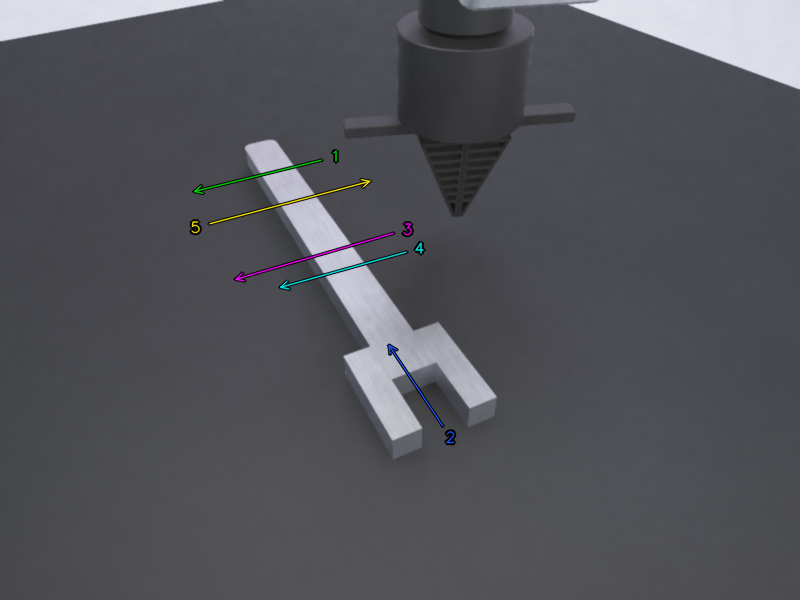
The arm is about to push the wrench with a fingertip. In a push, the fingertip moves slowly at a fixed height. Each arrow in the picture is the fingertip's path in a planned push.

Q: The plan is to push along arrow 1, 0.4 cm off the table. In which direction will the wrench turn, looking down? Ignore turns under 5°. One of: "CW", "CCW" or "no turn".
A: CCW
